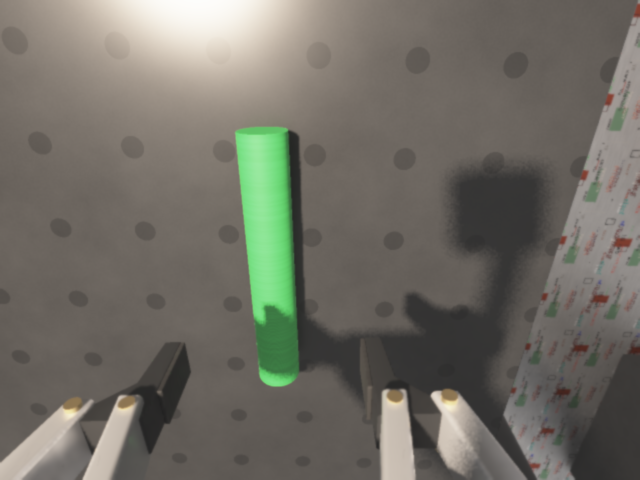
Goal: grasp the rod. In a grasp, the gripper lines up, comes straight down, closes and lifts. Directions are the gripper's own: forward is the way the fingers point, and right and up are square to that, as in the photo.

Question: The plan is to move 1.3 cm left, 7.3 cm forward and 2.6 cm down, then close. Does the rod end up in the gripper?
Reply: No.

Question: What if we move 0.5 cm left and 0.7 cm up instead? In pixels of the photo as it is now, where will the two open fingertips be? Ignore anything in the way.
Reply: (171, 342) and (346, 338)

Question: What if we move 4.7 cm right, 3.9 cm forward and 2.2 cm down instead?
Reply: (321, 334) and (451, 331)
